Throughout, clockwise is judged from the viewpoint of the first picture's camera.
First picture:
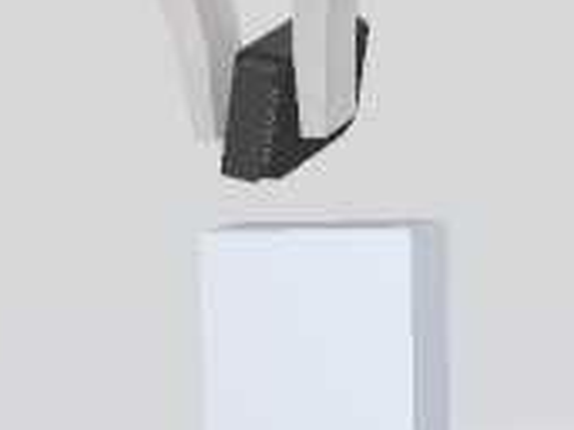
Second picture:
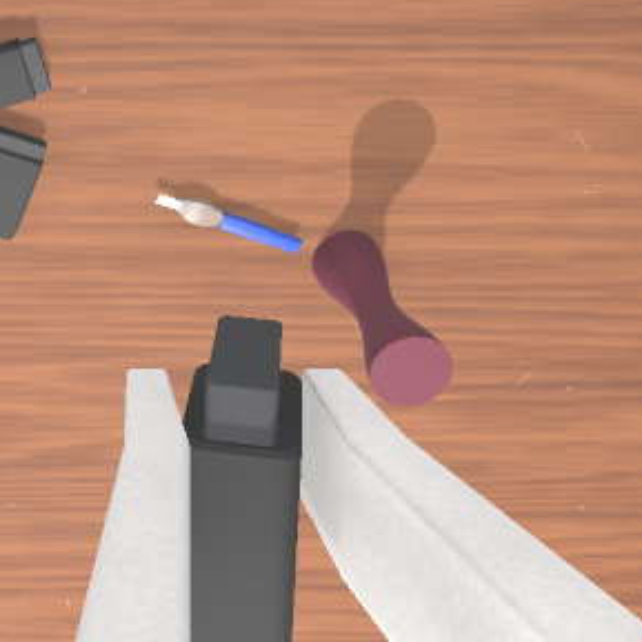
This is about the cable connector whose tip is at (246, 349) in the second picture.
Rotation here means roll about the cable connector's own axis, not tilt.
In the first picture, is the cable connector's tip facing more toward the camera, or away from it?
Toward
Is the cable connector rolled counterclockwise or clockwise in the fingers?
Clockwise
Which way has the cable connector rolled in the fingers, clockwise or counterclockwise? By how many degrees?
Clockwise, 14.7 deg
